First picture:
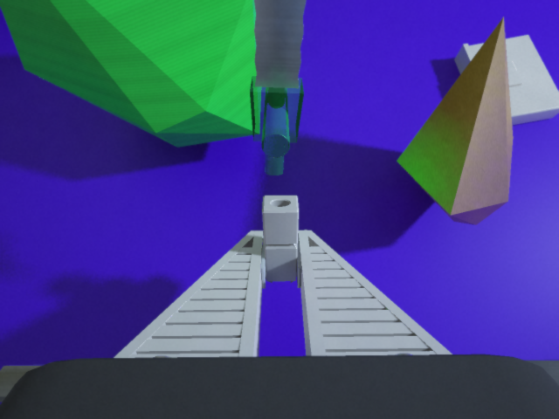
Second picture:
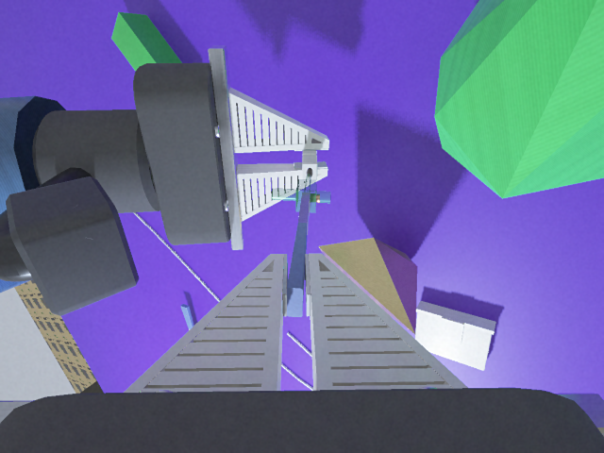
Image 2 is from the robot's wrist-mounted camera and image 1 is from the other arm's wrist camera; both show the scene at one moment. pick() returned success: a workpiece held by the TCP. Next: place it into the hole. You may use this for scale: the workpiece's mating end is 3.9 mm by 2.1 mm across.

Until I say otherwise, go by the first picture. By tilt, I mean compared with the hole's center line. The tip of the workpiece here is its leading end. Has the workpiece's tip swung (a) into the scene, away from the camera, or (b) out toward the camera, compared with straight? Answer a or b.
a
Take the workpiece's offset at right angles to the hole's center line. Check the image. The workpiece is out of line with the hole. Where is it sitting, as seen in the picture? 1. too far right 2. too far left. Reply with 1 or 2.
2
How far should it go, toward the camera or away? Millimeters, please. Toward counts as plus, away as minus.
-0.7 mm
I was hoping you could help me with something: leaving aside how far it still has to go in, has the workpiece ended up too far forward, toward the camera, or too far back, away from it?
forward
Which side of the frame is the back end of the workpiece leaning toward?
Right
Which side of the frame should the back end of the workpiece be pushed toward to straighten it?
Left
